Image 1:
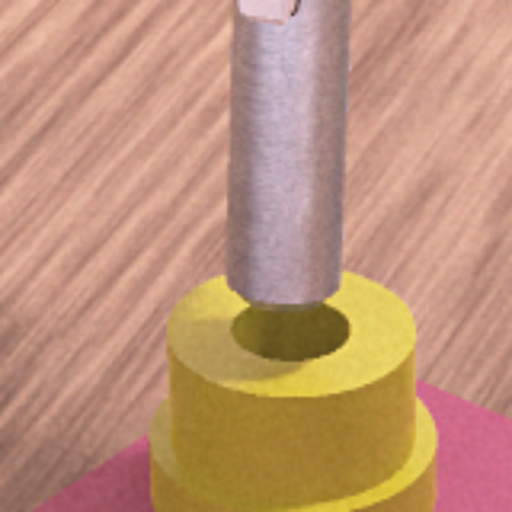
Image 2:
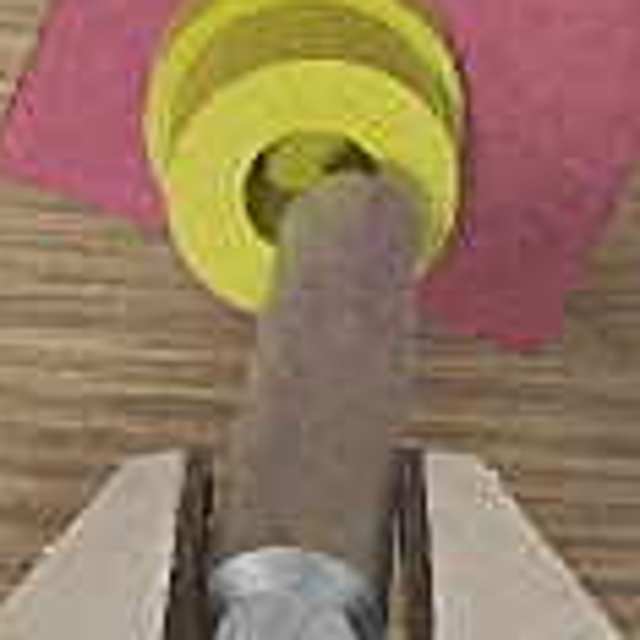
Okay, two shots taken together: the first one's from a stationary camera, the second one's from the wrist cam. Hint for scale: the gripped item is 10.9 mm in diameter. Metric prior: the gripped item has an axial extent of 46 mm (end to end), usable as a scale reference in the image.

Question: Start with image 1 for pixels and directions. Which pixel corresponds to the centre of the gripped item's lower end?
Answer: (282, 295)
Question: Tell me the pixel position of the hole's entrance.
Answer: (290, 329)
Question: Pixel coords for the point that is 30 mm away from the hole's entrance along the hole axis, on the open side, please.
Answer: (287, 51)
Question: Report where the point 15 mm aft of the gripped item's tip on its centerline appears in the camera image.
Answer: (287, 146)
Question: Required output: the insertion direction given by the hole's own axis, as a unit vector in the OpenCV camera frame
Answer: [0.07, 0.89, 0.44]
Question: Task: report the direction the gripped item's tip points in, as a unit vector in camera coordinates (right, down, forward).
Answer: [0.02, 0.95, 0.31]
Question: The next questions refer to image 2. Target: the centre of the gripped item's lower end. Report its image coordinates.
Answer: (353, 226)
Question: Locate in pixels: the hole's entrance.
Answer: (312, 193)
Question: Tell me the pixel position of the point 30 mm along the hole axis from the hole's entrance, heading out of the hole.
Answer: (337, 418)
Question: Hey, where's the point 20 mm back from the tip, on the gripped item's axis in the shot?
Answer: (329, 375)
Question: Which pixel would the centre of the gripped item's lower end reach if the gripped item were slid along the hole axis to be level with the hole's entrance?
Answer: (348, 191)
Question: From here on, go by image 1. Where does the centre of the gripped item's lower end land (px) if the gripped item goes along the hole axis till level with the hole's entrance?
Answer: (283, 344)
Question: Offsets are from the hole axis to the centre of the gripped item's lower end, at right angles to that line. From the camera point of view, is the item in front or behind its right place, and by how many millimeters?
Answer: In front, 2.8 mm
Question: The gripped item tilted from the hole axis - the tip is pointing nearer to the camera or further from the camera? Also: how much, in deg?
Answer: 8 degrees nearer
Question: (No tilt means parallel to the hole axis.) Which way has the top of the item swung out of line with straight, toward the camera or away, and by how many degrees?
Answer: Away from the camera, 8°
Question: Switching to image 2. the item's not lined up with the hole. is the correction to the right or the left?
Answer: to the left
